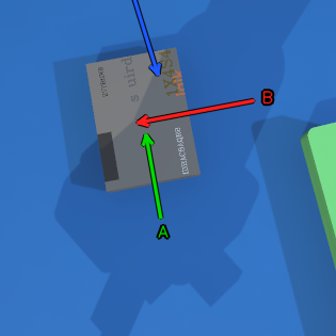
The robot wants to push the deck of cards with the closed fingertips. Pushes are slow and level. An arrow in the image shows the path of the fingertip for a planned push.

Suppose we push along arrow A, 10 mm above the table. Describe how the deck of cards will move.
It slides along with almost no turn.
